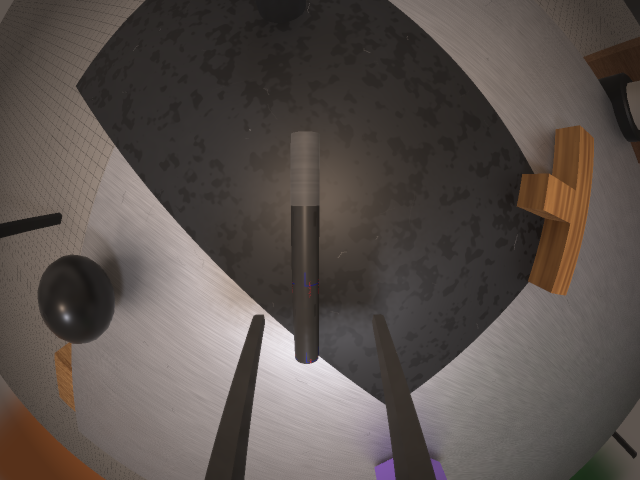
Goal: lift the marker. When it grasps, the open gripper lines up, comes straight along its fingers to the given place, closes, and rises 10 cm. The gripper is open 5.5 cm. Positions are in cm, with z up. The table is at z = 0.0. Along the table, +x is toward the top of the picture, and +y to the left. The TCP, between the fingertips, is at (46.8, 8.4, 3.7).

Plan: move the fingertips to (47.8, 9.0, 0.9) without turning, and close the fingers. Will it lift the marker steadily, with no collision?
Yes
